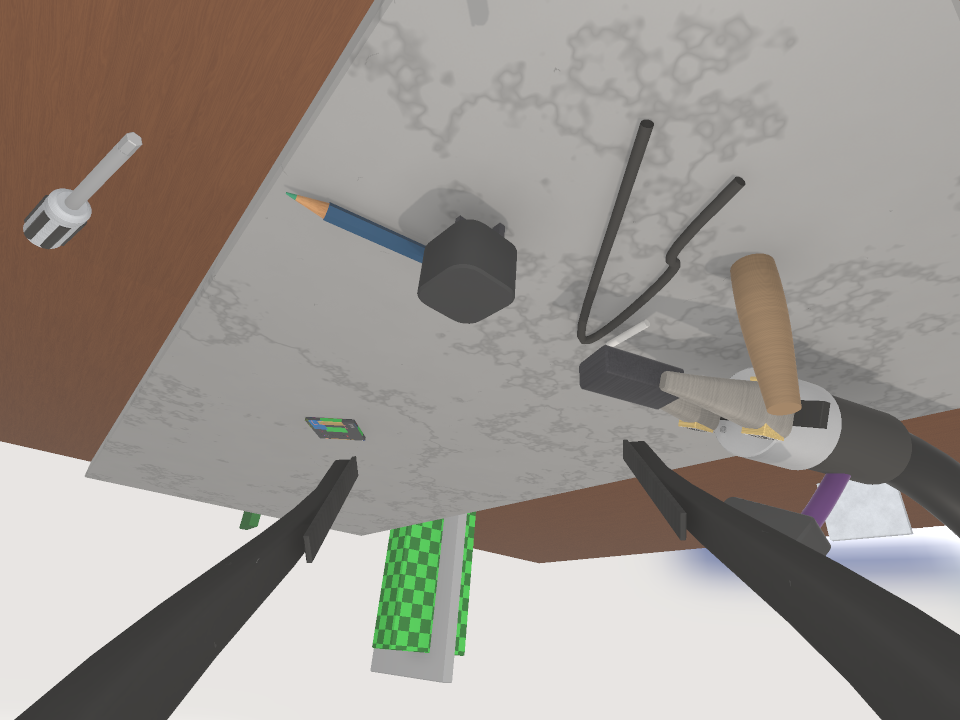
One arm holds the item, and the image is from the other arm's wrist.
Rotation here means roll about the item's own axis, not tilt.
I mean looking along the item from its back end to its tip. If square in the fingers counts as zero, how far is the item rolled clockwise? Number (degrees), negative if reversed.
24
